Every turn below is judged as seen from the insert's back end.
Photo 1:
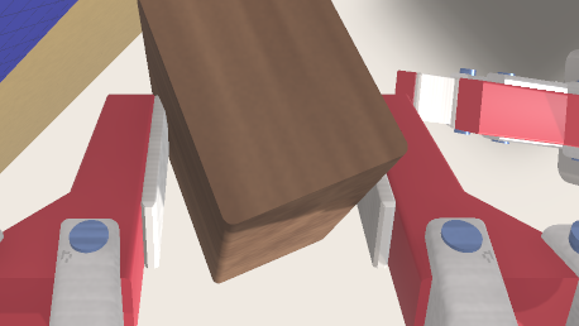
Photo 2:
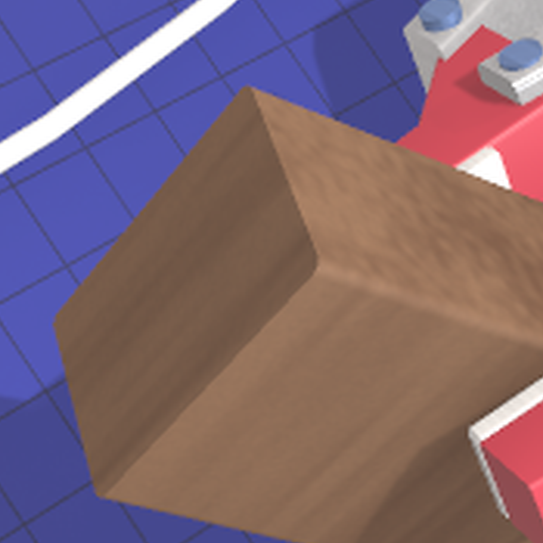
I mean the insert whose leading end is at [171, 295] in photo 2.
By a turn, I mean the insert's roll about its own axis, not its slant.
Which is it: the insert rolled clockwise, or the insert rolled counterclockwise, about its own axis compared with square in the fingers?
counterclockwise
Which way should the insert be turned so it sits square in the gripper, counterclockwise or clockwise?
clockwise
